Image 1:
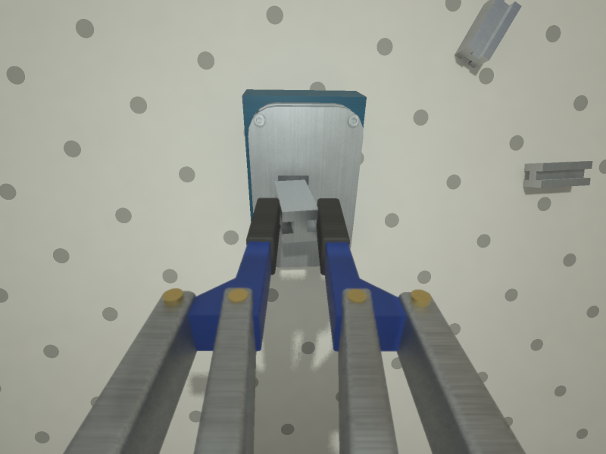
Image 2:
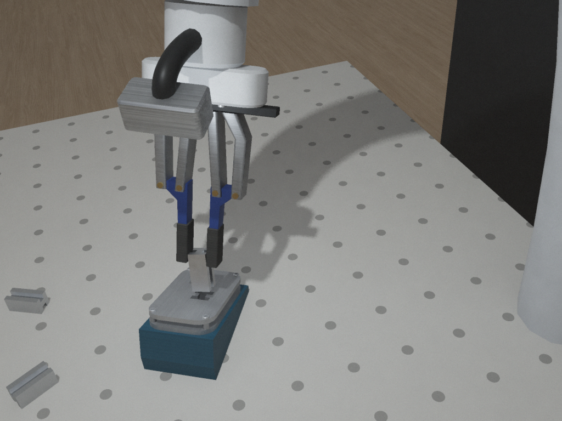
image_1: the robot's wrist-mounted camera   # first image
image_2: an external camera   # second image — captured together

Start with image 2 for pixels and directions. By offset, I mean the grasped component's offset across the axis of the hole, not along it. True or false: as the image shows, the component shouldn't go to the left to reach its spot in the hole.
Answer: False
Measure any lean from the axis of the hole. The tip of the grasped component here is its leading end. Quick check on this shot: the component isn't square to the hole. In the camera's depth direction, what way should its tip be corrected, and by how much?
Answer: Away from the camera, 3°
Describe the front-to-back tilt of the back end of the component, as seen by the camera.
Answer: Leaning away from the camera
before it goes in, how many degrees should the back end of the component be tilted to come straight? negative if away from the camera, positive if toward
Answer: +3°
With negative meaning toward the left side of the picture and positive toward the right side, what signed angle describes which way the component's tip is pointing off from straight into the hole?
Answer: +5°
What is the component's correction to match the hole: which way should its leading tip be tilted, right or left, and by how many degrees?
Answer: Left, 5 degrees
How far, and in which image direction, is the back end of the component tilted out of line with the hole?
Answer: 5° to the left
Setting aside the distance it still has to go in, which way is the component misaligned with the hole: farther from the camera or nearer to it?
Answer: Nearer
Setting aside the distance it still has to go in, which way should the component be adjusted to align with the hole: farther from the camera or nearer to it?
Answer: Farther
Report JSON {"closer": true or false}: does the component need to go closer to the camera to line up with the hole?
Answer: {"closer": false}
